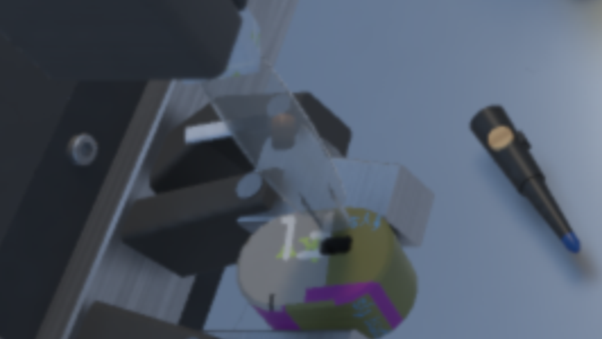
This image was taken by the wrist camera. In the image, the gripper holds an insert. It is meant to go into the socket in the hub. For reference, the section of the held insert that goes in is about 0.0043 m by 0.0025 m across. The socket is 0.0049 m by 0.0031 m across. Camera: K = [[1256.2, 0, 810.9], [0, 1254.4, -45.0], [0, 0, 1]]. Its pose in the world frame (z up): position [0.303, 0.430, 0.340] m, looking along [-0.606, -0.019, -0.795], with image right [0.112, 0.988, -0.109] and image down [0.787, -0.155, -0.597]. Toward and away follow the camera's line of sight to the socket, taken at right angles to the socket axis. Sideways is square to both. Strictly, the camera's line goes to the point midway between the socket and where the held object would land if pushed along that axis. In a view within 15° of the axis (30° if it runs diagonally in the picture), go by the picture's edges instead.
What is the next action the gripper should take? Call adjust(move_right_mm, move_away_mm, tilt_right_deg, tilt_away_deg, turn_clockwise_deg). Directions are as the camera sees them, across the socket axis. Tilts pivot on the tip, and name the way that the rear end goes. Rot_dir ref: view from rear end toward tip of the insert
adjust(-1.7, -3.2, 0, 2, 7)
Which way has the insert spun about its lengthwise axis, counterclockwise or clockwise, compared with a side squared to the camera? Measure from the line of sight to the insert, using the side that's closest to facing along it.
Clockwise
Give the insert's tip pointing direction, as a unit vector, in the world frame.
[-0.03, -0.13, -0.99]
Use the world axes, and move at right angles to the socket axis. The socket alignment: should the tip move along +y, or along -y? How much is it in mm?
+y, 0.4 mm
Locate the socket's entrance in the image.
(336, 245)
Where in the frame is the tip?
(335, 224)
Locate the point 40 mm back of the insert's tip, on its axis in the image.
(250, 97)
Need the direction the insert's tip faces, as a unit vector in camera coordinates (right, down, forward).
[-0.03, 0.59, 0.81]
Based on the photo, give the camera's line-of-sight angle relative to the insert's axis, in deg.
30°
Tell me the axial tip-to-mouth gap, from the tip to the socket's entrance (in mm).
0.2 mm
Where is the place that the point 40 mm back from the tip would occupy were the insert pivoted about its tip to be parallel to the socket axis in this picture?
(246, 89)
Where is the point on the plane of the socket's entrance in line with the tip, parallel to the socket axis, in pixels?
(336, 224)
